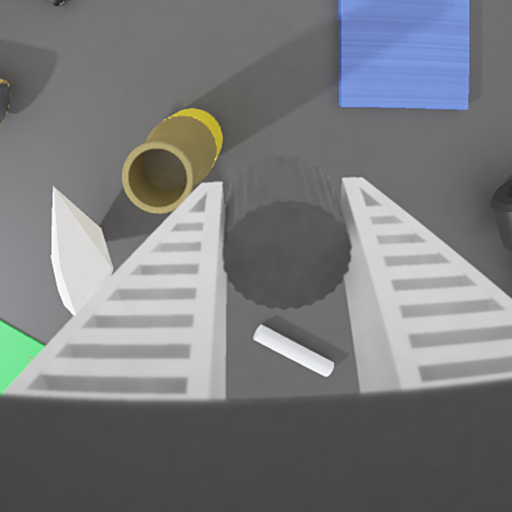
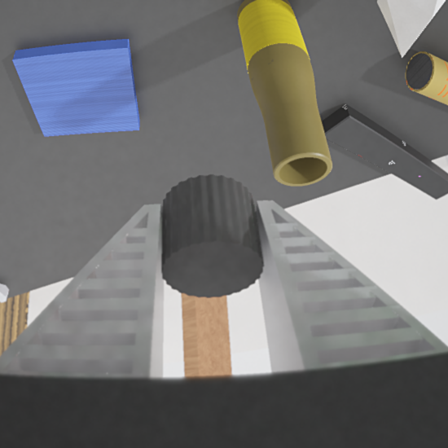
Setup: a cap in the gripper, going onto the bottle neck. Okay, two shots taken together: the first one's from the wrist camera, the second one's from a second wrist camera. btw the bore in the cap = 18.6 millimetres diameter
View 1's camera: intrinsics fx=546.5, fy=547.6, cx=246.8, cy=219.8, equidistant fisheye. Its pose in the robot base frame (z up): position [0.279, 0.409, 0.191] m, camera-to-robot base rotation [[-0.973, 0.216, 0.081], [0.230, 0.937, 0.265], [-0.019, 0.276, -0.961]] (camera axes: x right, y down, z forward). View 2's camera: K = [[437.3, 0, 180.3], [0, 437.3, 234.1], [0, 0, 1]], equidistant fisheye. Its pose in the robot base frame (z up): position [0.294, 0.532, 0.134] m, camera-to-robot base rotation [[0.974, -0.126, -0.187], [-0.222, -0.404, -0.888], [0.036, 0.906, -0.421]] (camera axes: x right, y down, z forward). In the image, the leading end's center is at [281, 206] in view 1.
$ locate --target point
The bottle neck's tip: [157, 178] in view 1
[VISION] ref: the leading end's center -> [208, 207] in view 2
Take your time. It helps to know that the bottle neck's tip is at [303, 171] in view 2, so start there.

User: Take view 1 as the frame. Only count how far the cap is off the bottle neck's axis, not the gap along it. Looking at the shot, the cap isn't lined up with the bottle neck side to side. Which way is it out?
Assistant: Right
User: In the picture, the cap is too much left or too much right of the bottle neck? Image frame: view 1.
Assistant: Too much right
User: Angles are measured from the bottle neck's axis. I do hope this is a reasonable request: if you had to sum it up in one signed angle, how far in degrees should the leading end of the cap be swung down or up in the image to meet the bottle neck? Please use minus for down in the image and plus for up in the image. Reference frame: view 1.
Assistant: -13°
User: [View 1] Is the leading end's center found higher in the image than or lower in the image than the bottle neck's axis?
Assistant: lower
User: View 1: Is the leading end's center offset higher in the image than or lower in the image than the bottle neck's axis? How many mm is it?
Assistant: lower, 3.3 mm
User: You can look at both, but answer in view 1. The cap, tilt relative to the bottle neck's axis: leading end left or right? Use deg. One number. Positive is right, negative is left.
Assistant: -1
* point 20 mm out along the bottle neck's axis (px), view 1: [139, 199]
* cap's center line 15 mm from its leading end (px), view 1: [286, 246]
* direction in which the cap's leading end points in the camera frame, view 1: [0.00, -0.49, 0.87]
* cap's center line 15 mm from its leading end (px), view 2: [211, 257]
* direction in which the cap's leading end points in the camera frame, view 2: [-0.02, -0.79, 0.62]
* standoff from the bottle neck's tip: 12.6 mm
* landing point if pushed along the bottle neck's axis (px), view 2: [204, 165]
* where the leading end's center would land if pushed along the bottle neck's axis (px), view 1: [279, 192]
